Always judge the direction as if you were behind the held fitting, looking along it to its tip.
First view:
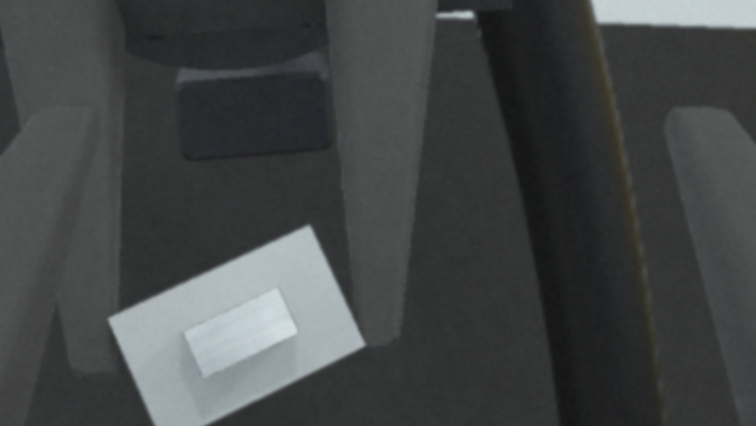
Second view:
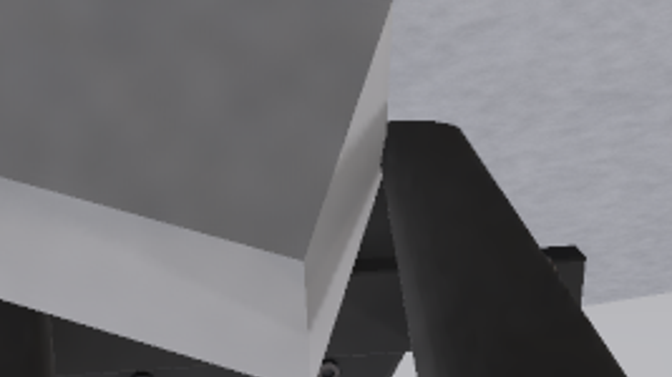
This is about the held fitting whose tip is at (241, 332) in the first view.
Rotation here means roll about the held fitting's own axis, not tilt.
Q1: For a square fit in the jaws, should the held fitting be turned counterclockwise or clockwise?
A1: Counterclockwise
